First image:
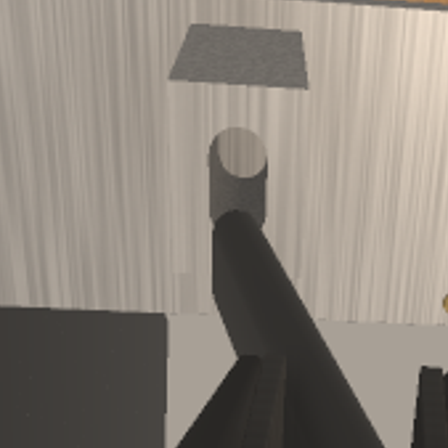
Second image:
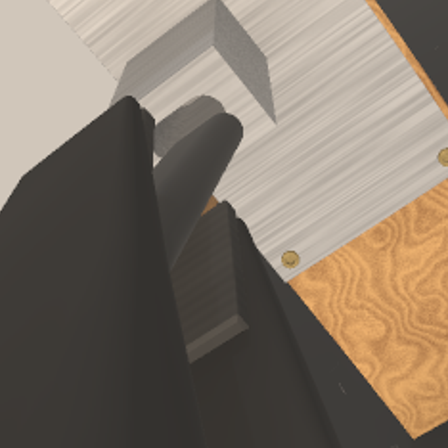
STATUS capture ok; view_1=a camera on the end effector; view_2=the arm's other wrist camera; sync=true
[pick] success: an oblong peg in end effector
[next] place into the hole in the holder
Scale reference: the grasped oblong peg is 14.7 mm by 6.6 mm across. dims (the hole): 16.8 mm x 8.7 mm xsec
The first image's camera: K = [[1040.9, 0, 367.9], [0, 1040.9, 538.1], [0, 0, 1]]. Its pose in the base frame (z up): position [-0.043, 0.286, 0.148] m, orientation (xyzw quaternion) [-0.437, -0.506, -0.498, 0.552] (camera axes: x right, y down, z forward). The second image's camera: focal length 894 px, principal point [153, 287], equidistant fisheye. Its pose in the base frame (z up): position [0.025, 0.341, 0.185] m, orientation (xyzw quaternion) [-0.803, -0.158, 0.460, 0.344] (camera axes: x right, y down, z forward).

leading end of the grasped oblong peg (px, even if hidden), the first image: [235, 261]
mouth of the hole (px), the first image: [237, 185]
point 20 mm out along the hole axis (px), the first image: [233, 227]
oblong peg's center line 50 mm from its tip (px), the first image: [316, 432]
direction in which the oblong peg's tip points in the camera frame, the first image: [-0.26, -0.56, 0.79]
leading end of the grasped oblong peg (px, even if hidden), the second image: [206, 144]
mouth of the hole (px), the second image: [187, 128]
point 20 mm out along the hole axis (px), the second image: [182, 166]
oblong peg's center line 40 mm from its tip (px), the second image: [163, 204]
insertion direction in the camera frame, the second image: [0.08, -0.49, 0.87]
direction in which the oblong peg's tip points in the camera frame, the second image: [0.20, -0.35, 0.92]
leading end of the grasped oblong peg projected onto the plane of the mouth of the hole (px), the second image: [208, 111]
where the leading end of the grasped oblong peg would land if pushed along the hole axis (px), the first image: [238, 220]

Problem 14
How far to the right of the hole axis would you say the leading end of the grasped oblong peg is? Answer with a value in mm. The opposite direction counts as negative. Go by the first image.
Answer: 0.7

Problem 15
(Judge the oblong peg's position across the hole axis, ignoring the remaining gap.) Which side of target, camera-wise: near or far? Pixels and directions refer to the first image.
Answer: Far.

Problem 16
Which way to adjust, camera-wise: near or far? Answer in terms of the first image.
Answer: Near.

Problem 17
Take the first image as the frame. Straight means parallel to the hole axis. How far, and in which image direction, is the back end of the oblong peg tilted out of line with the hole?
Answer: 11° to the right

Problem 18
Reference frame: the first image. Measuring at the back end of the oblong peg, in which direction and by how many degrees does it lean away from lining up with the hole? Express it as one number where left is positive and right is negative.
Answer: -11°

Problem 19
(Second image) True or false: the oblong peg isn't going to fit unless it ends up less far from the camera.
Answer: False

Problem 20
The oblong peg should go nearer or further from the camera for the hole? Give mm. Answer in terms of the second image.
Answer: Further, 3.9 mm.

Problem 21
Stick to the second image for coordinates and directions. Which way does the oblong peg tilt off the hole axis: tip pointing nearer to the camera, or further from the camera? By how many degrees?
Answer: further, 8°

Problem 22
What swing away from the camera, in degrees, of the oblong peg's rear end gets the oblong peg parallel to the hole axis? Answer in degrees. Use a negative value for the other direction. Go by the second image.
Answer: 8
